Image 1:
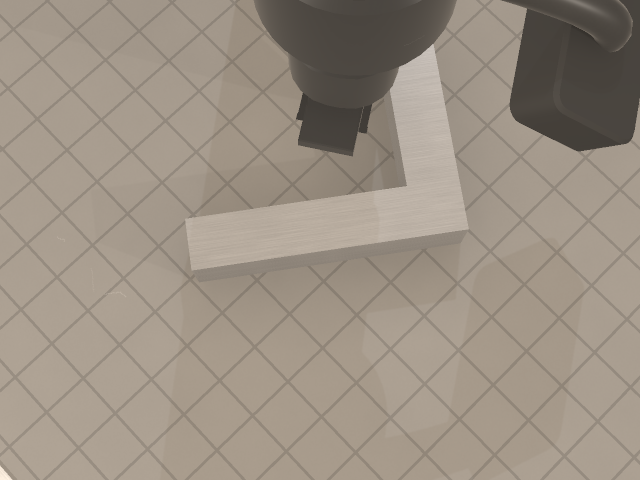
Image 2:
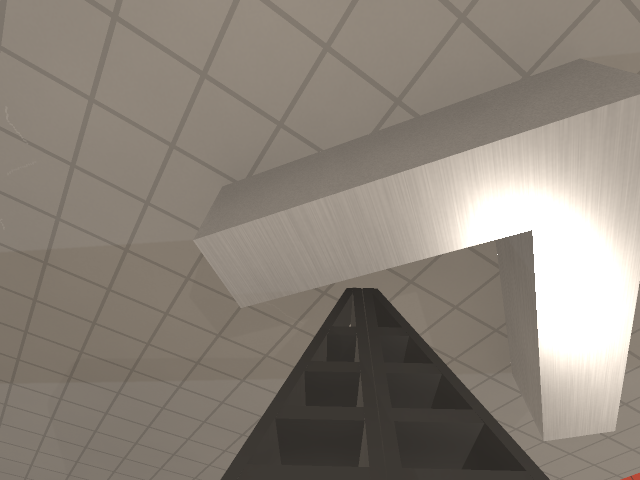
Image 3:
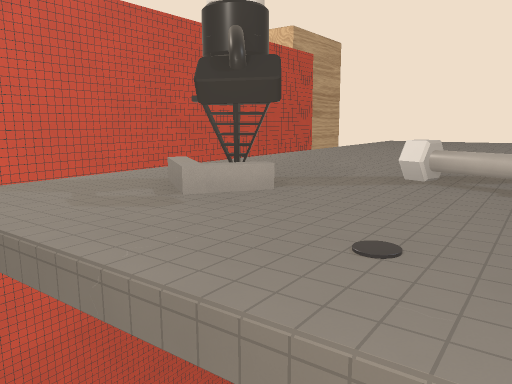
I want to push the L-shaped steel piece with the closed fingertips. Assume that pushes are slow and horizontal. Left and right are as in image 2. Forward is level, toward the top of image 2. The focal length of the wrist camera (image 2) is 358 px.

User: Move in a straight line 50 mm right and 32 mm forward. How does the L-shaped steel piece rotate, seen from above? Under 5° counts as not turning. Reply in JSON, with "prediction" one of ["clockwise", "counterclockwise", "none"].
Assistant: {"prediction": "clockwise"}

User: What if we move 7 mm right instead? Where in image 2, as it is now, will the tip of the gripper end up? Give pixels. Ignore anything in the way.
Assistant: (386, 303)

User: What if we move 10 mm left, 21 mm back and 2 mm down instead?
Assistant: (324, 344)
